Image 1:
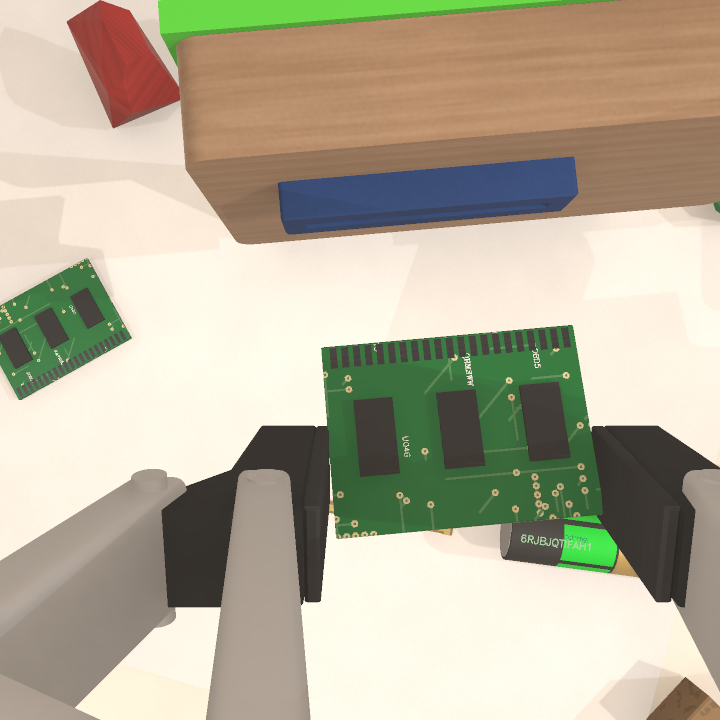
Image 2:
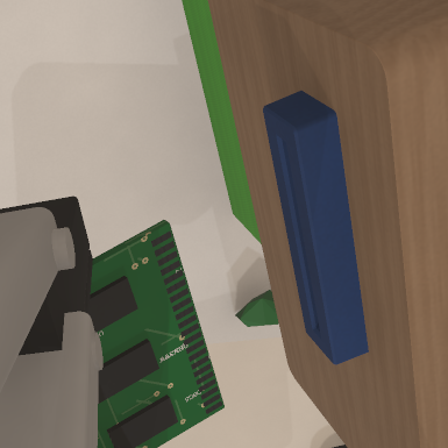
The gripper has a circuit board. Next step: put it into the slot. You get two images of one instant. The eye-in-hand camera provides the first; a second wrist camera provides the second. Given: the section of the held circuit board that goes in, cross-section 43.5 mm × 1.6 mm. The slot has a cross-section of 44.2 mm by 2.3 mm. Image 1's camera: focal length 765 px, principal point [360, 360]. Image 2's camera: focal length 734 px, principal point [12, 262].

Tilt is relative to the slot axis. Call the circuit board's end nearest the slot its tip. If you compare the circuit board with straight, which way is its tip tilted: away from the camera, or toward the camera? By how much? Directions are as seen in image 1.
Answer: Away from the camera, 11 degrees

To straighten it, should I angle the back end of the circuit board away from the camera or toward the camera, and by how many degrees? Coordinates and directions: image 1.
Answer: Away from the camera, 11 degrees

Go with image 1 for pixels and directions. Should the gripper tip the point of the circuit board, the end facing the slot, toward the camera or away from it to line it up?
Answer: Toward the camera

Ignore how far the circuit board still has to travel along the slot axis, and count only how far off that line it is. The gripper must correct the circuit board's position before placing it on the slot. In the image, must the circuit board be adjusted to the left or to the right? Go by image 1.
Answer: To the left

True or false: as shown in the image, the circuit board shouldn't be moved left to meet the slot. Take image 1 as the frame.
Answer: False

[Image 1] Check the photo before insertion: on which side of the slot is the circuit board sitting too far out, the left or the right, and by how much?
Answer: The right, 1.3 mm

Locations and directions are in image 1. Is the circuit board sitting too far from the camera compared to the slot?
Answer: No
